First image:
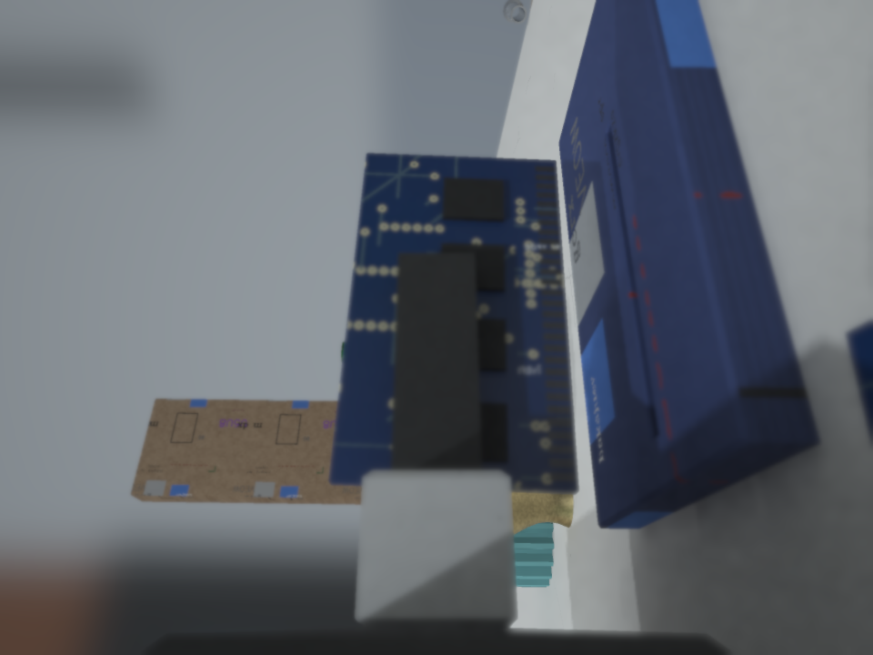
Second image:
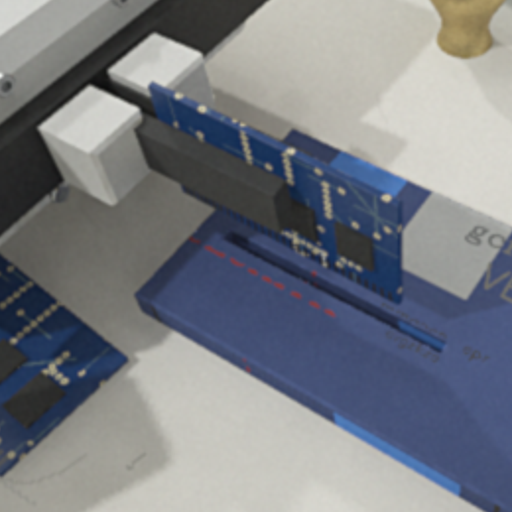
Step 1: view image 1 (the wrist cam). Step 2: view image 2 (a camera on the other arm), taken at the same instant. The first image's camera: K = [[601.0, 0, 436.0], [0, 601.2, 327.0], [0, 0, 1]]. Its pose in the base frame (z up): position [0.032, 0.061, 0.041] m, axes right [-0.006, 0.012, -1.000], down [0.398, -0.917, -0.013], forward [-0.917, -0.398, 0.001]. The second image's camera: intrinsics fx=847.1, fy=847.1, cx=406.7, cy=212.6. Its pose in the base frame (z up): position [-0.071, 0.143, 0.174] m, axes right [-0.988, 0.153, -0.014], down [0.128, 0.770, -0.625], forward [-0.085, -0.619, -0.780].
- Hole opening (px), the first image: [628, 261]
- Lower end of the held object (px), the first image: [565, 305]
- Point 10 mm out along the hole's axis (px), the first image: [569, 260]
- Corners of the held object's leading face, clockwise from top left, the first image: [556, 164], [578, 485], [576, 487], [555, 170]
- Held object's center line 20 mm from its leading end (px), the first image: [443, 300]
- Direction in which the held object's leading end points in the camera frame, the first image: [1.00, 0.04, 0.00]
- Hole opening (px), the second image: [329, 287]
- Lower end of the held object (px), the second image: [287, 244]
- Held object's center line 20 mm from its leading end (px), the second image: [276, 188]
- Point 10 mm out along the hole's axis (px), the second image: [325, 262]
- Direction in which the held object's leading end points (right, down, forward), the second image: [0.00, 0.61, 0.79]
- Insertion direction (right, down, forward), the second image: [0.01, 0.63, 0.78]
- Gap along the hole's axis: 11.8 mm
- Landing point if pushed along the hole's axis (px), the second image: [293, 274]
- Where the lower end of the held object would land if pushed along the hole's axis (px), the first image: [637, 306]
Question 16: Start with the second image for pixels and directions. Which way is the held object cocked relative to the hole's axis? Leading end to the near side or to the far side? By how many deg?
1° to the far side
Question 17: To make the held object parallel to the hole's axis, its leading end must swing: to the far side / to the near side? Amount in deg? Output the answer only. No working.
1° to the near side
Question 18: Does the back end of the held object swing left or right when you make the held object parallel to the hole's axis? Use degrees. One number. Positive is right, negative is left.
-1
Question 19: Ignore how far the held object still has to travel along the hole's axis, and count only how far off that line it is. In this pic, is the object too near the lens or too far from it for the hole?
Too far
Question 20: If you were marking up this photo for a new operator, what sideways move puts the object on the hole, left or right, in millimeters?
Right, 7.7 mm
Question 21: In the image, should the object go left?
No
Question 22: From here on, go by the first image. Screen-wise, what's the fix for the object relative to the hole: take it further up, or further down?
Take it further up on the screen.
